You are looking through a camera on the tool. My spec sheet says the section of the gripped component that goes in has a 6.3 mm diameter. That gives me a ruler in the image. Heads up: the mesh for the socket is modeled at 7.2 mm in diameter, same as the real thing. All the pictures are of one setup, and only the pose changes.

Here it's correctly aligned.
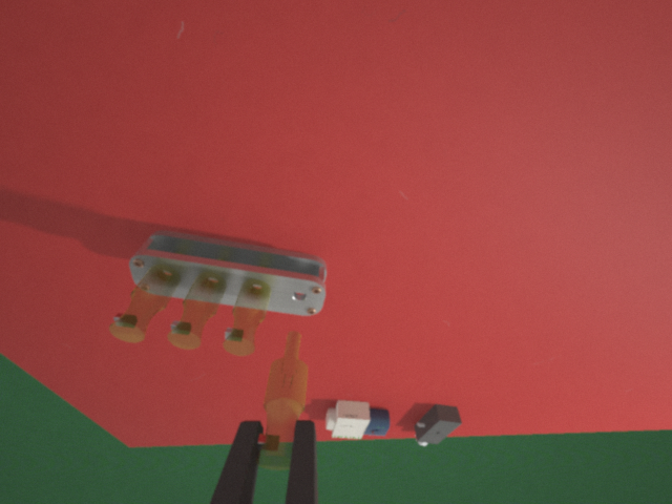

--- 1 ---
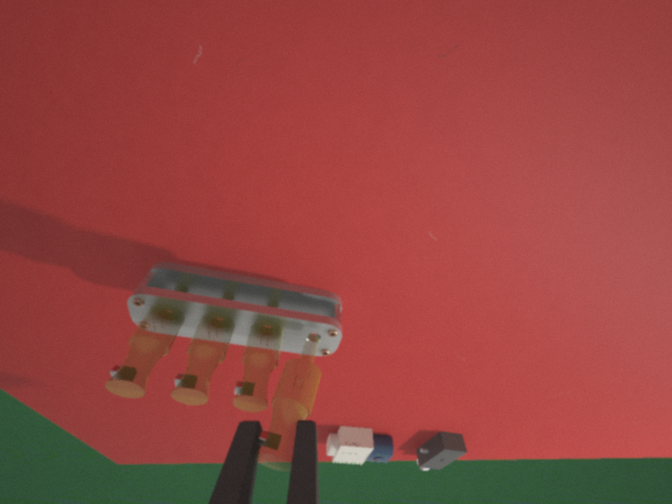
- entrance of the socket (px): [313, 337]
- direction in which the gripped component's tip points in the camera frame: [0.20, -0.58, 0.79]

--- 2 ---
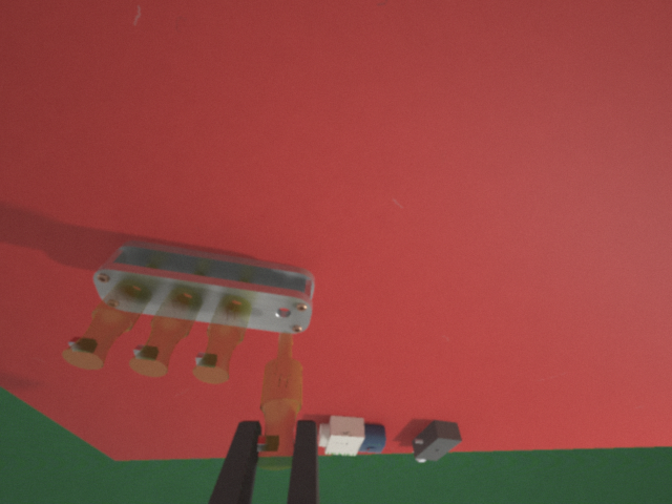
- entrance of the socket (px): [283, 313]
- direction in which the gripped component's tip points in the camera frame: [-0.08, -0.61, 0.79]

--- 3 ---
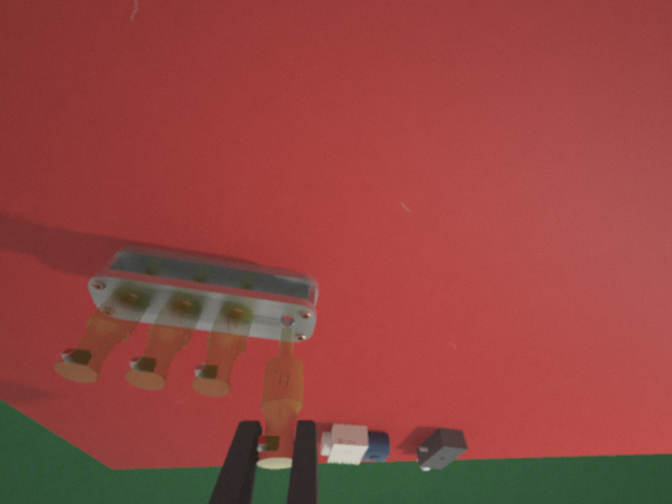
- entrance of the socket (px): [286, 321]
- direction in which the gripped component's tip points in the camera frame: [-0.05, -0.67, 0.74]

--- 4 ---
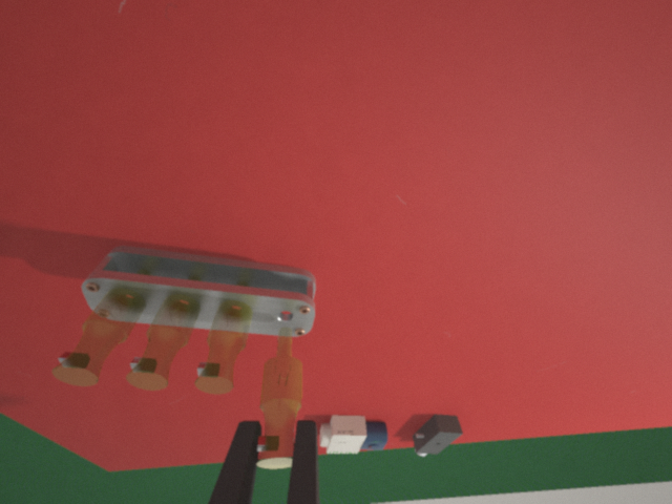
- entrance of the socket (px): [285, 316]
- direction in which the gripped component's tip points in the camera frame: [-0.07, -0.68, 0.73]

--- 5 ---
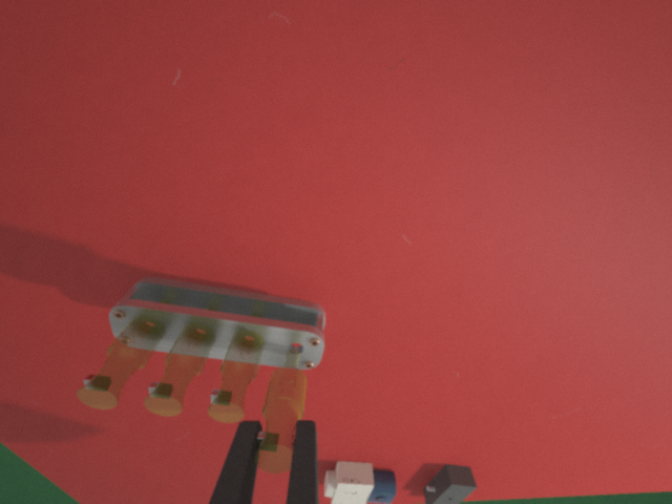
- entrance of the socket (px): [296, 348]
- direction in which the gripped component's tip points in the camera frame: [-0.02, -0.34, 0.94]

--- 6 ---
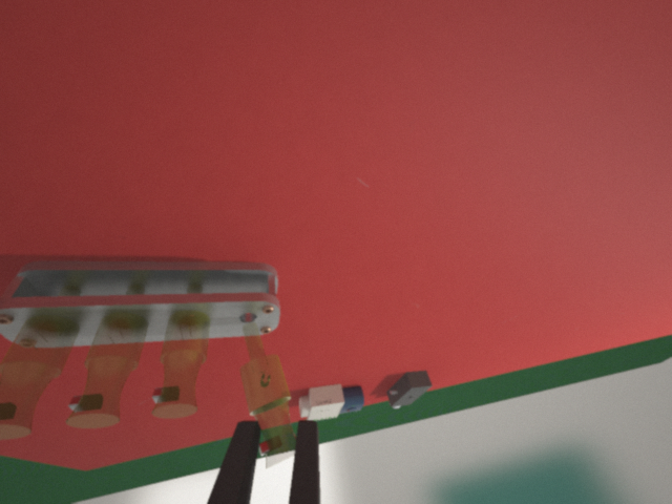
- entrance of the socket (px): [248, 318]
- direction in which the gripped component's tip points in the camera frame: [-0.38, -0.78, 0.49]

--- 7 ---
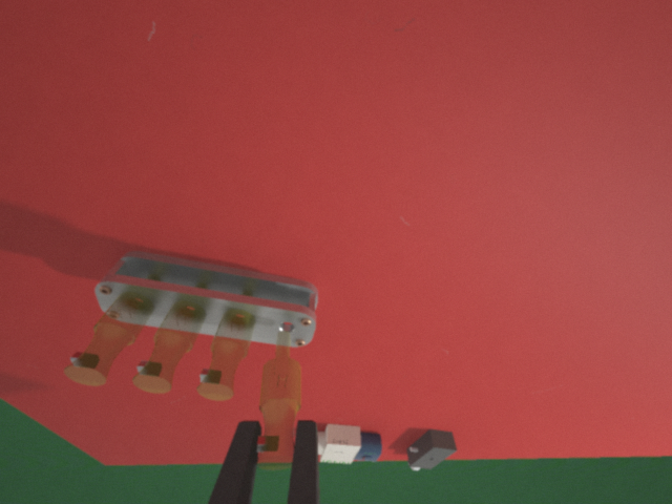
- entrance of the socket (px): [287, 327]
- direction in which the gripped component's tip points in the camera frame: [-0.10, -0.62, 0.78]
